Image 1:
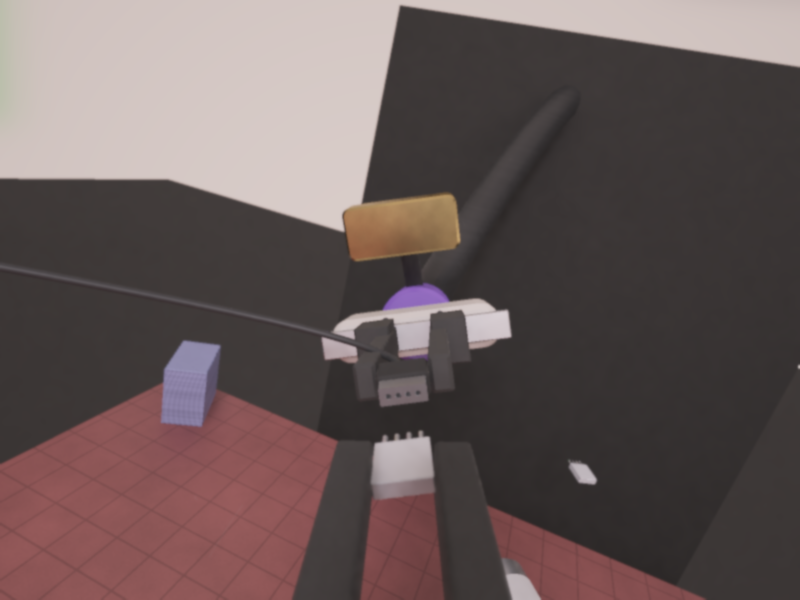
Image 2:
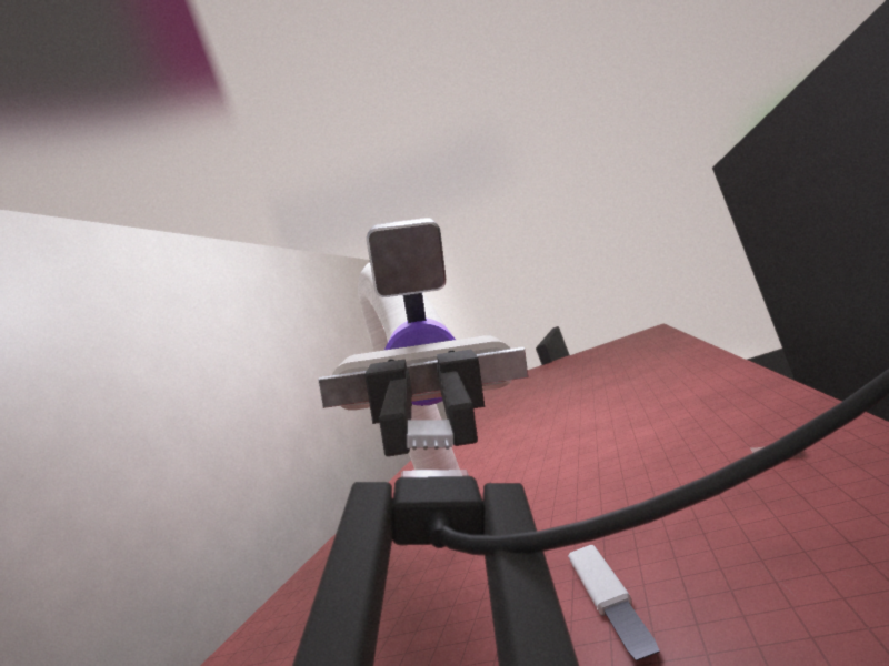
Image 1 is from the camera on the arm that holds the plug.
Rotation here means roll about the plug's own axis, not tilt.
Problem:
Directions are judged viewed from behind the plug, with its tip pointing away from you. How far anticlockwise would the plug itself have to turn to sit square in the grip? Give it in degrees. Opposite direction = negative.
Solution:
-8
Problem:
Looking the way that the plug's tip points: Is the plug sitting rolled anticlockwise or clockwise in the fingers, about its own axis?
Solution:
anticlockwise
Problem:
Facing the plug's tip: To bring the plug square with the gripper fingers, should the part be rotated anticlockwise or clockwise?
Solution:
anticlockwise
